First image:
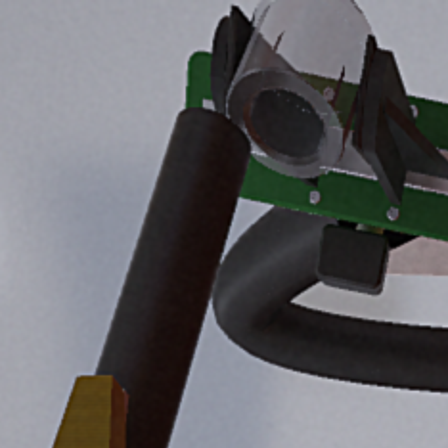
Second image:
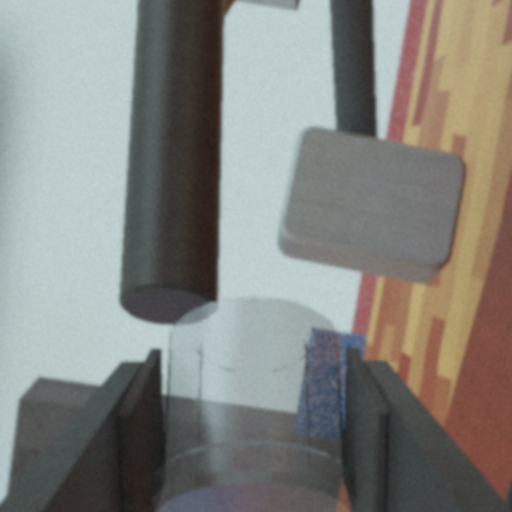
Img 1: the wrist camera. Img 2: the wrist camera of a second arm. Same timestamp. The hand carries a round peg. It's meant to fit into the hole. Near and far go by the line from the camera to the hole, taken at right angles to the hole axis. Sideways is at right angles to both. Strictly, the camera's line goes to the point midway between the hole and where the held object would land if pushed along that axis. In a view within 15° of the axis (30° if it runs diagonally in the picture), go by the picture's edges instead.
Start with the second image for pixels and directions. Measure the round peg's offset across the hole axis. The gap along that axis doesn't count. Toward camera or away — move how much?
1 mm toward the camera.

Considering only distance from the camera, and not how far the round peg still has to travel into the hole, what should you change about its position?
Move it closer to the camera

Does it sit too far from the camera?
Yes.

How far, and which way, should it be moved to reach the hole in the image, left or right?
13 mm right

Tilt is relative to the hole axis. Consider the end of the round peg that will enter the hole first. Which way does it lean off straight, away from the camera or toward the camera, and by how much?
Away from the camera, 9°

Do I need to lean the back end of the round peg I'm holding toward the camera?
No.
